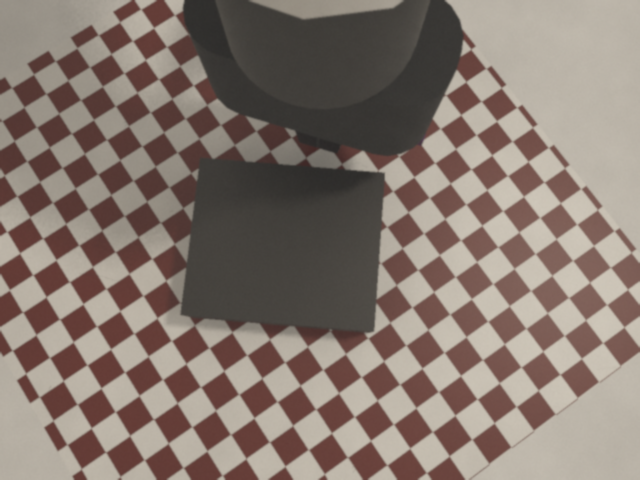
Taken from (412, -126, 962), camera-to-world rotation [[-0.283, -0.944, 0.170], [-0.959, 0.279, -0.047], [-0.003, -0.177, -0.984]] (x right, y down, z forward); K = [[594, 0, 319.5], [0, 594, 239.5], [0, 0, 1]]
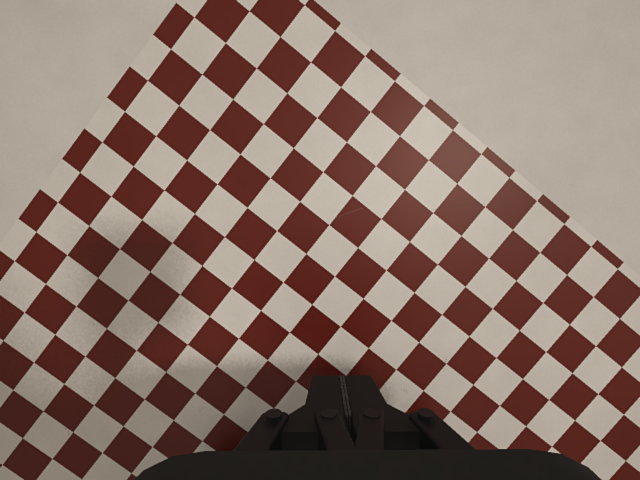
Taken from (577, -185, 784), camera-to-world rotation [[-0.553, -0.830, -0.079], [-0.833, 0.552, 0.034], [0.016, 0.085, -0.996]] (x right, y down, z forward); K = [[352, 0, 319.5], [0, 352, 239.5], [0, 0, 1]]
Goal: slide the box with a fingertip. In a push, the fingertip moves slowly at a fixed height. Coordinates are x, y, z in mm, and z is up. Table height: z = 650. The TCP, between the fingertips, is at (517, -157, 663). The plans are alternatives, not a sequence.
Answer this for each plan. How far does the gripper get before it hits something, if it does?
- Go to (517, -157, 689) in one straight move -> All the way
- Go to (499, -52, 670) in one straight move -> About 24 mm
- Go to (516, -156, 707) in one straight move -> All the way
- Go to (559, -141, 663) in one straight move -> All the way
